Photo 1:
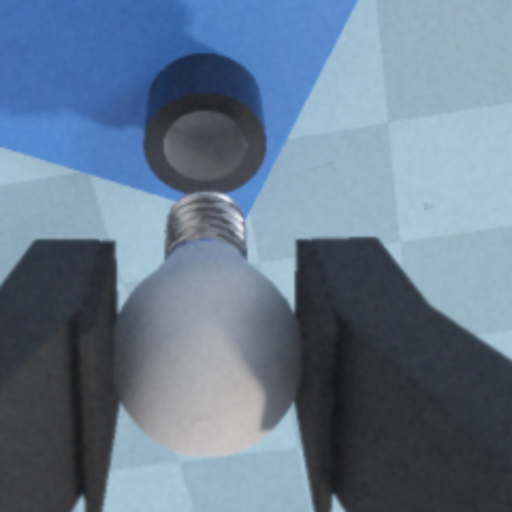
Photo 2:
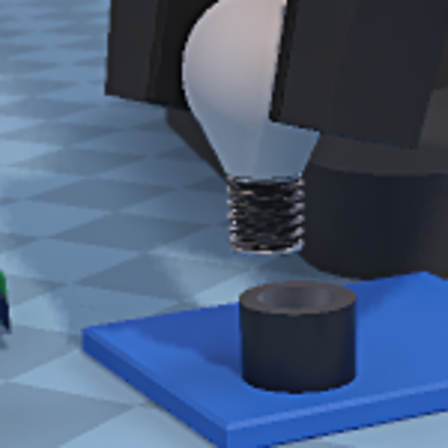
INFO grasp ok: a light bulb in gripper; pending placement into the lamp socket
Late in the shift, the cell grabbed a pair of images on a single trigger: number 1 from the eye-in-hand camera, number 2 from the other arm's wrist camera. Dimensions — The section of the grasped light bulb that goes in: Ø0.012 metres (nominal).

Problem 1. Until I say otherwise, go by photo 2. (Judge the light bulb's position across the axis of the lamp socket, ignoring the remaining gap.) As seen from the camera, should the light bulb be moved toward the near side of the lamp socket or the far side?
far

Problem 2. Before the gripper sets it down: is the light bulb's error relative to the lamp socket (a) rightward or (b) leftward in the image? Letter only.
b

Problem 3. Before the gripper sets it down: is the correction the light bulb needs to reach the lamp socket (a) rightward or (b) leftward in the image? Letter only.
a

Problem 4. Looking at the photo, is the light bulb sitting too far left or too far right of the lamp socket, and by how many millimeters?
Too far left, 4.6 mm
